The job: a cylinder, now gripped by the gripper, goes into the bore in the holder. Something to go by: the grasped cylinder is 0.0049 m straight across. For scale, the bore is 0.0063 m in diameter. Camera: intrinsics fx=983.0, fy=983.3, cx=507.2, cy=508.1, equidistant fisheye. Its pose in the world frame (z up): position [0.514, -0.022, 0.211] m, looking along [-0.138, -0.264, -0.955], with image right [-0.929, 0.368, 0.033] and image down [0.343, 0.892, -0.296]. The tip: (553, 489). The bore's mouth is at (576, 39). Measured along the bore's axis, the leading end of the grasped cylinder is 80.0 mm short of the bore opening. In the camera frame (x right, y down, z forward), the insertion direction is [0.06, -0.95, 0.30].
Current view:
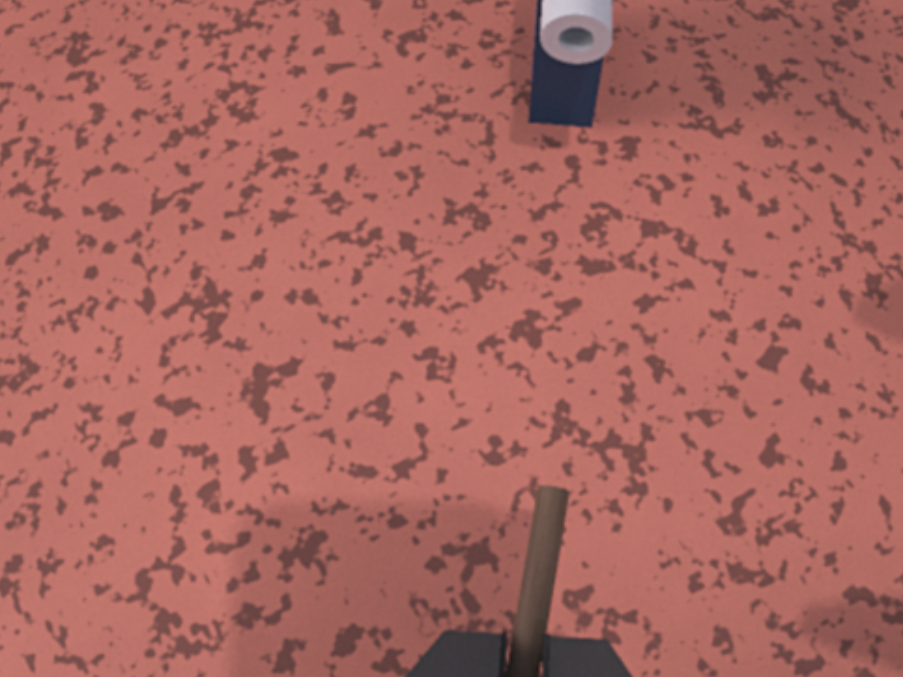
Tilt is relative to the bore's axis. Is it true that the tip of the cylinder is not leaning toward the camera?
No

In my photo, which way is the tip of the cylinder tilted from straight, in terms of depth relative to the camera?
Toward the camera

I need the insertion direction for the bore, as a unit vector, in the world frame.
[-0.43, -0.90, 0.00]

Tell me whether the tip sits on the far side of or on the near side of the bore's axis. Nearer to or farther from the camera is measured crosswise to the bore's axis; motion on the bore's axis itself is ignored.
Far side

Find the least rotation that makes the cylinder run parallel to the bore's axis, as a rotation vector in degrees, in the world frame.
[6, -3, 6]

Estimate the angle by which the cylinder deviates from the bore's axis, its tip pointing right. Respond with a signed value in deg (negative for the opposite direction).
6
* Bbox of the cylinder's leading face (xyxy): [537, 485, 569, 493]
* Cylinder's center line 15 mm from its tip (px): (537, 589)
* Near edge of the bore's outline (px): (576, 27)
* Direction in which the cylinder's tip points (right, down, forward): [0.17, -0.97, 0.18]
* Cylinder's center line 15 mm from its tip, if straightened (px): (548, 588)
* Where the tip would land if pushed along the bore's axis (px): (571, 79)
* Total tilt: 9°
